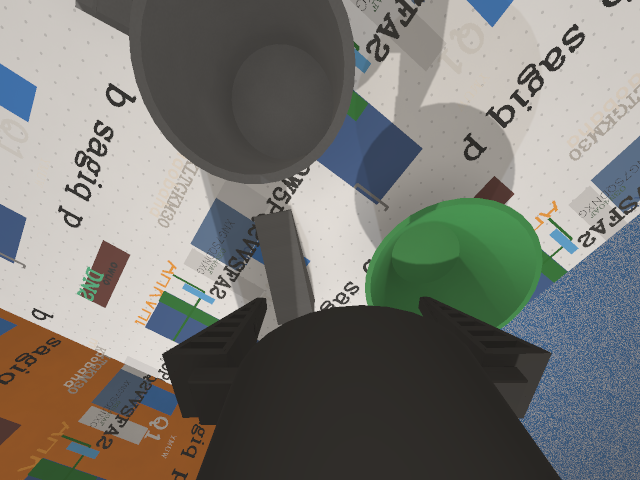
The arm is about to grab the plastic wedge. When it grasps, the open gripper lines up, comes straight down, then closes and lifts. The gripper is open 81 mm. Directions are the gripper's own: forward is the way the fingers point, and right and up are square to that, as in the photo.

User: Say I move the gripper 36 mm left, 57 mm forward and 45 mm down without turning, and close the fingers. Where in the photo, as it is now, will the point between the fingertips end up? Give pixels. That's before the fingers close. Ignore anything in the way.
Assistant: [291, 306]

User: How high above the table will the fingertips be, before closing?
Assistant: 14 mm

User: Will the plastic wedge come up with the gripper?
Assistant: Yes.
